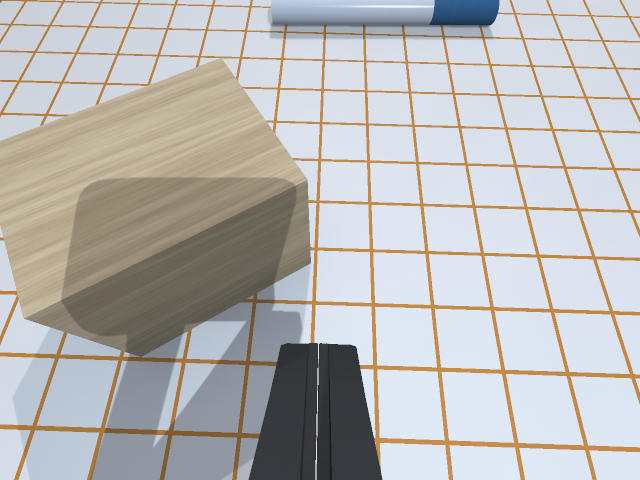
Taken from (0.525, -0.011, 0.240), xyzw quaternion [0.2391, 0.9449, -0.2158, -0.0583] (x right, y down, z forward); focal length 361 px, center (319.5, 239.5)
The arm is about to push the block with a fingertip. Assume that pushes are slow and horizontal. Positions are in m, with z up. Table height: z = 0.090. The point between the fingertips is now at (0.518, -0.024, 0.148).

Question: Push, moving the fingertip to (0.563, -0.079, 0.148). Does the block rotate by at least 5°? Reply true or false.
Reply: true

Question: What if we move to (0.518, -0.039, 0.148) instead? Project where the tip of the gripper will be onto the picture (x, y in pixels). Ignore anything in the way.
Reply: (290, 298)

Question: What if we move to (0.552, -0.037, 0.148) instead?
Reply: (169, 370)

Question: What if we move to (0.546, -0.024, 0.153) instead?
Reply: (204, 411)

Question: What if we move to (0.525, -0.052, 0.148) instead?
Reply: (249, 270)

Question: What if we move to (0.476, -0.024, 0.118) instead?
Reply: (424, 305)

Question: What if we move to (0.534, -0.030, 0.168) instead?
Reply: (228, 345)
